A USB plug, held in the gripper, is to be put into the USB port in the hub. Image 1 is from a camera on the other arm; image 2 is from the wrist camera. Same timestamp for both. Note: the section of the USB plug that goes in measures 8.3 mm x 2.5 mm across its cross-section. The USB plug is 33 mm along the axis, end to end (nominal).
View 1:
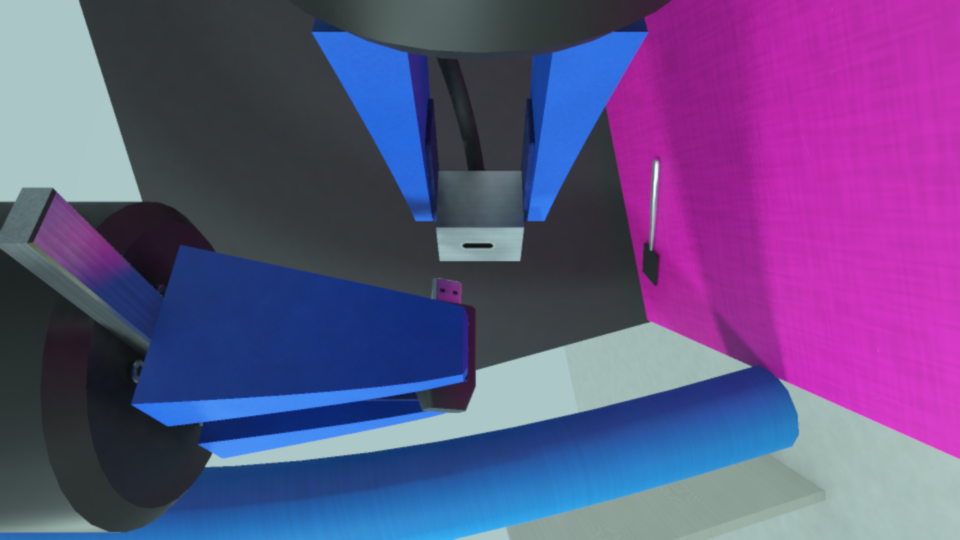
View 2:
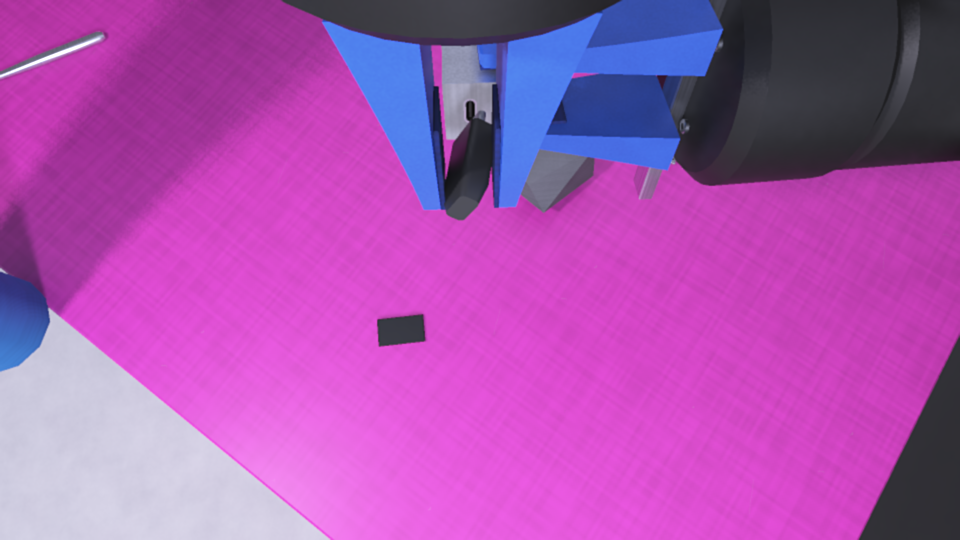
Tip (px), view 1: [446, 281]
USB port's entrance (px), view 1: [477, 245]
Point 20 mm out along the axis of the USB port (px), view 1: [477, 310]
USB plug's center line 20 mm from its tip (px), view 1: [445, 355]
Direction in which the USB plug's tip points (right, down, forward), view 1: [0.00, -0.93, 0.37]
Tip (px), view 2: [477, 119]
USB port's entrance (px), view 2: [470, 111]
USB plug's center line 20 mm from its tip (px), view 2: [468, 170]
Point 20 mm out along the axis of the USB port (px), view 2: [472, 158]
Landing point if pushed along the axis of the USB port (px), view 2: [475, 90]
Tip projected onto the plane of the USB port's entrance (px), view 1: [448, 242]
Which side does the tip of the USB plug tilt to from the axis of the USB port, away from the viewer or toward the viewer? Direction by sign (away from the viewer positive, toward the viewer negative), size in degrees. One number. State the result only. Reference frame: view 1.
-9
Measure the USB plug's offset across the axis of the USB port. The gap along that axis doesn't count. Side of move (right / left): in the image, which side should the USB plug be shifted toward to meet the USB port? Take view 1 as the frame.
Right
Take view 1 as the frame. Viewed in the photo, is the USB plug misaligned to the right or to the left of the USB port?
Left
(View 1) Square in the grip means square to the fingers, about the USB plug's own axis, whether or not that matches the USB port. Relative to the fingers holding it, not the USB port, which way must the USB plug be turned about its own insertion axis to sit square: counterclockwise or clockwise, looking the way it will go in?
Counterclockwise
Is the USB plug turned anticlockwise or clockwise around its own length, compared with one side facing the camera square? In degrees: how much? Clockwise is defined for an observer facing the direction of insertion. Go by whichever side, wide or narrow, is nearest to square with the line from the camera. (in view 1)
26° clockwise
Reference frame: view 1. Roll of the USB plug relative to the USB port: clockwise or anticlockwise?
Clockwise
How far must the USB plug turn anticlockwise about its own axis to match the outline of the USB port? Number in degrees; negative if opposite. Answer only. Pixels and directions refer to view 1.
+30
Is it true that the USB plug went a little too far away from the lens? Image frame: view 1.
No
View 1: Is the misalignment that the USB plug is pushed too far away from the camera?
No
